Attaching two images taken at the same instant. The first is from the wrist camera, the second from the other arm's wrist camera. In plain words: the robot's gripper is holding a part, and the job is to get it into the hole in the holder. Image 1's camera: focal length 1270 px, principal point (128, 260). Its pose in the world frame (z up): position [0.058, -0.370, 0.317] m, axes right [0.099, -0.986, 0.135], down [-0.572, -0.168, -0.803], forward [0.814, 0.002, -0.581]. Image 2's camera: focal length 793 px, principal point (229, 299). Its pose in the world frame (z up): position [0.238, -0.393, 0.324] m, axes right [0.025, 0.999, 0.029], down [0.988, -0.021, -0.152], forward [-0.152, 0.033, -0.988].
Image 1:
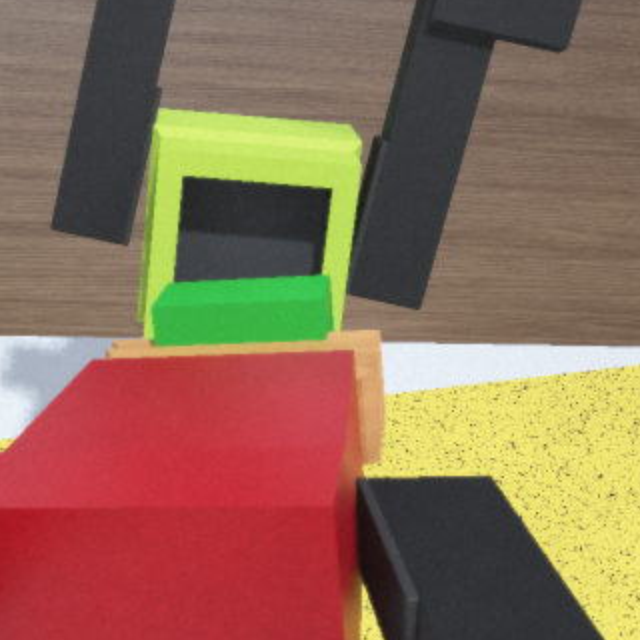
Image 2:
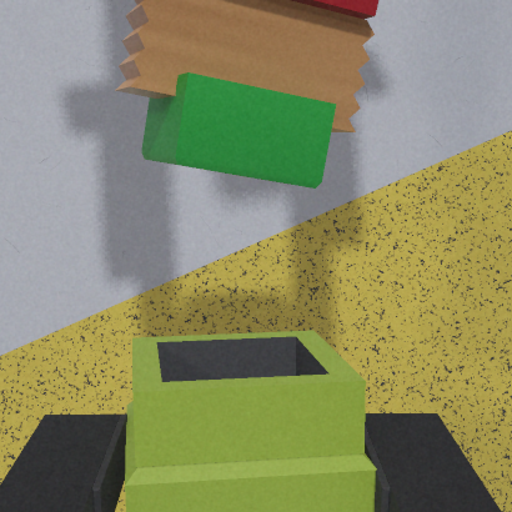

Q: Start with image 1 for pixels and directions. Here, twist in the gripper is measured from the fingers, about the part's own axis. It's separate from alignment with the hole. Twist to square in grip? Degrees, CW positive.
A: +5°
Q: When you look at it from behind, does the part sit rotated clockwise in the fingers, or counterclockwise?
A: counterclockwise
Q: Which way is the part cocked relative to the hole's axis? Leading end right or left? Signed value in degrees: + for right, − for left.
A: 10
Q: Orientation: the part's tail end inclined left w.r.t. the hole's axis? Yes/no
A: Yes
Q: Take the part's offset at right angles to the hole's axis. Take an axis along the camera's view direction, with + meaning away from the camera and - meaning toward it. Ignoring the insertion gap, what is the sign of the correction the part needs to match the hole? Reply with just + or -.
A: -
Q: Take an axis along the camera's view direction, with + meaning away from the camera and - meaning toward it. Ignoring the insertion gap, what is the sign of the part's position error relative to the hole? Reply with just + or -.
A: +
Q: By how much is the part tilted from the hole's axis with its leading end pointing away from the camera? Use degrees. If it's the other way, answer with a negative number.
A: 2
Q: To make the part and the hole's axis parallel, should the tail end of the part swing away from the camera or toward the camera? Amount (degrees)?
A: 2° away
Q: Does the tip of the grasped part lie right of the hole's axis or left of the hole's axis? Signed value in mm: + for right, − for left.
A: -1.2
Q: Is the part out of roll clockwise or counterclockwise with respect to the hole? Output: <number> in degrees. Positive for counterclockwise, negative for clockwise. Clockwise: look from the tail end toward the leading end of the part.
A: 11
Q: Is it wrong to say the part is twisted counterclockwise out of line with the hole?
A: No
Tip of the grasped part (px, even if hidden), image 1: (256, 353)
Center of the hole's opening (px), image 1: (249, 253)
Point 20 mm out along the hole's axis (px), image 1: (255, 290)
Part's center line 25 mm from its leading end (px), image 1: (228, 420)
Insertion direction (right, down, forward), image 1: [0.05, -0.28, 0.96]
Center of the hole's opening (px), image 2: (236, 356)
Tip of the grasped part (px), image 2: (225, 173)
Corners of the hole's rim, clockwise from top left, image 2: (156, 342), (296, 336), (329, 374), (161, 382)
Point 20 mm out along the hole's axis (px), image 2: (234, 229)
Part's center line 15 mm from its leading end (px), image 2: (241, 77)
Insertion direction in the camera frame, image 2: [0.01, 0.98, 0.18]
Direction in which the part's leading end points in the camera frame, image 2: [-0.17, 0.97, 0.15]
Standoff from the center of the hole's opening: 28.2 mm
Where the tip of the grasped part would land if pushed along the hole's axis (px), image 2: (228, 346)
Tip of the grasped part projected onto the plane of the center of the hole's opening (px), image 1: (248, 294)
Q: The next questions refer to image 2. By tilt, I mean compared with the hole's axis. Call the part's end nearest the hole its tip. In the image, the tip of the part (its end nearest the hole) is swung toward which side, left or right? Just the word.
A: left
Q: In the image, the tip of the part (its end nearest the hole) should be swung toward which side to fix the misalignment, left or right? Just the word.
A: right
